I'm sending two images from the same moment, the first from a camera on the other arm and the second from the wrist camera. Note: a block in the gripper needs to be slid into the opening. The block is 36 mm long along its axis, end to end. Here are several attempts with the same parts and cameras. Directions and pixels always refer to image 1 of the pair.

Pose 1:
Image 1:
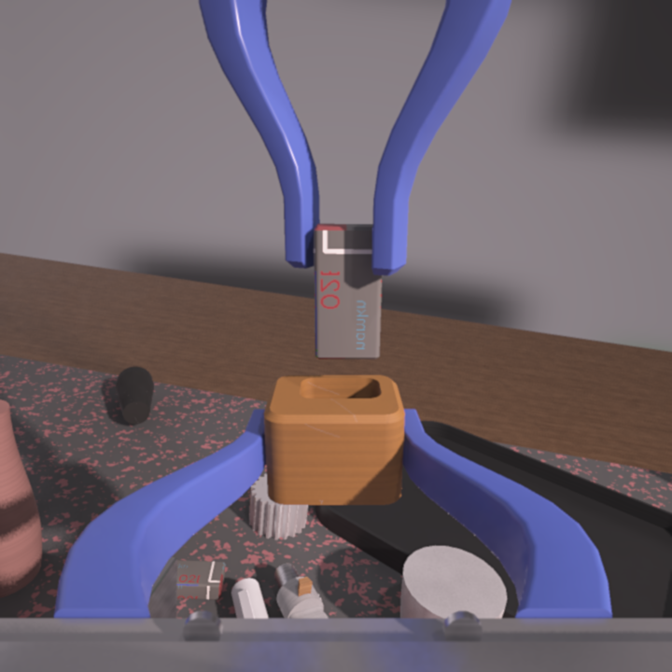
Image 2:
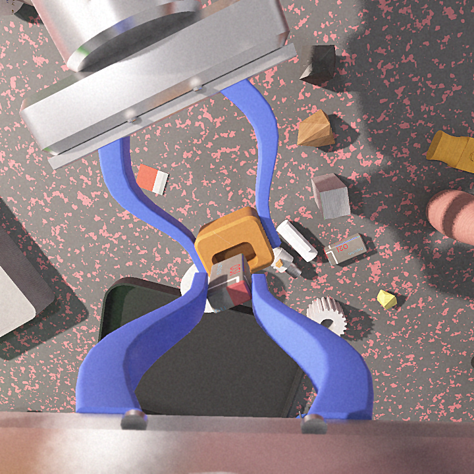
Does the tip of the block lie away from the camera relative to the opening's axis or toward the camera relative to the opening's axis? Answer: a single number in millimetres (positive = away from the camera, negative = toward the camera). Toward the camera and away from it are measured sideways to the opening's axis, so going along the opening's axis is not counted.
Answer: -1.0
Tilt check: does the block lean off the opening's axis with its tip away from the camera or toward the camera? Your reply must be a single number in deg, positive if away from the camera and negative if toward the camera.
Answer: 0
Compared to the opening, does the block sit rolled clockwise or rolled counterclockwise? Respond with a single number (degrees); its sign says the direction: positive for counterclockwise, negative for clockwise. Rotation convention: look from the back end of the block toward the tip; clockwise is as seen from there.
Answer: 0
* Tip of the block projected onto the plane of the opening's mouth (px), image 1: x=346, y=389
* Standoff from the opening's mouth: 10.4 mm

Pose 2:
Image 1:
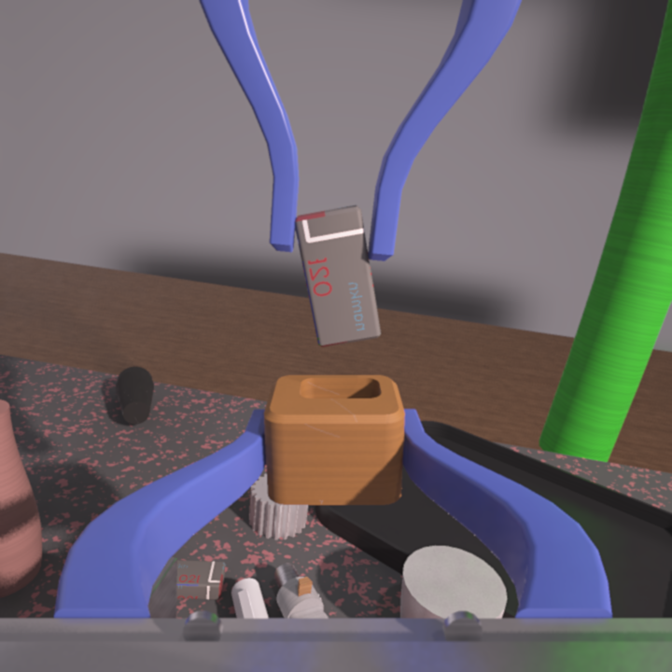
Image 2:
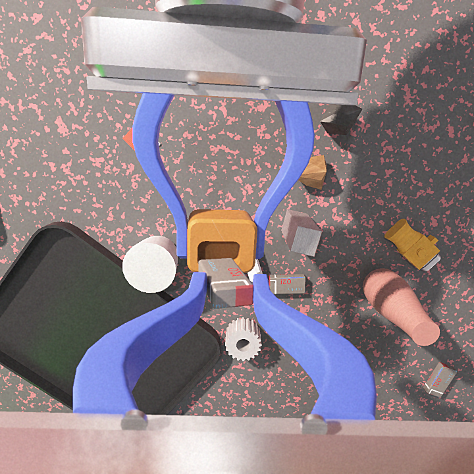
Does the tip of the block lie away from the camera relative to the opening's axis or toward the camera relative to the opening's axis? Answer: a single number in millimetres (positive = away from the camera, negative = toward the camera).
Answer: 1.8
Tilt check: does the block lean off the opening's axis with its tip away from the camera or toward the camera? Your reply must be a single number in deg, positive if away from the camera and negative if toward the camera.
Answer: 0
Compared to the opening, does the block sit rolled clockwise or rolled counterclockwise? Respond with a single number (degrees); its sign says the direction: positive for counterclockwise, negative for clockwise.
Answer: 1
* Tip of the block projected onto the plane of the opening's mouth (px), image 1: x=348, y=385
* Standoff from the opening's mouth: 14.3 mm
